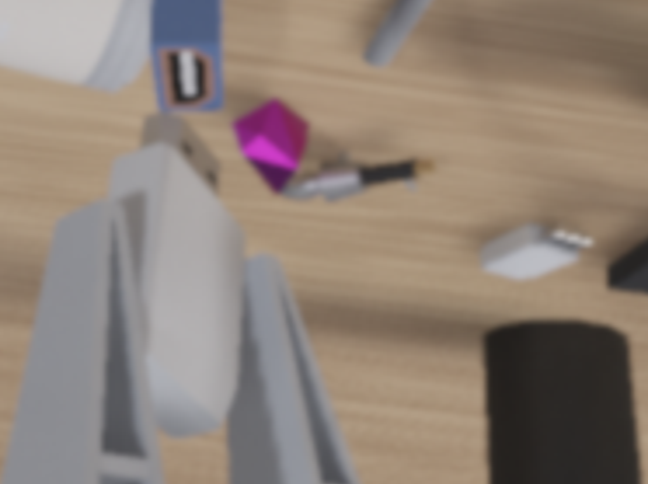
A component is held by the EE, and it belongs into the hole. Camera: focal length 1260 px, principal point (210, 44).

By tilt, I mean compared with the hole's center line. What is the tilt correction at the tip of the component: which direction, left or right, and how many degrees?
Left, 4°

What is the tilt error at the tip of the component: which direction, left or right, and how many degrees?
Right, 4°

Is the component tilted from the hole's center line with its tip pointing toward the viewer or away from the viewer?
away

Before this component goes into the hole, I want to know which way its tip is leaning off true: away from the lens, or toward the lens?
Away from the lens

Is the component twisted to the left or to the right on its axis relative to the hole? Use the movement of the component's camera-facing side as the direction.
left

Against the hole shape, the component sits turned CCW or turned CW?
CCW

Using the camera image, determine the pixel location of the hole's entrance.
(188, 78)

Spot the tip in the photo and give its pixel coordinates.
(187, 143)

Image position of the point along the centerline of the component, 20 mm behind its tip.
(173, 269)

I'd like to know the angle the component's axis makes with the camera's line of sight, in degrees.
48

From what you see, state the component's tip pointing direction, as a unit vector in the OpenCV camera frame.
[0.07, -0.68, 0.73]

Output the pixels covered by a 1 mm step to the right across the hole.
7.5

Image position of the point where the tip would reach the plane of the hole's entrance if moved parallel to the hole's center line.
(188, 78)
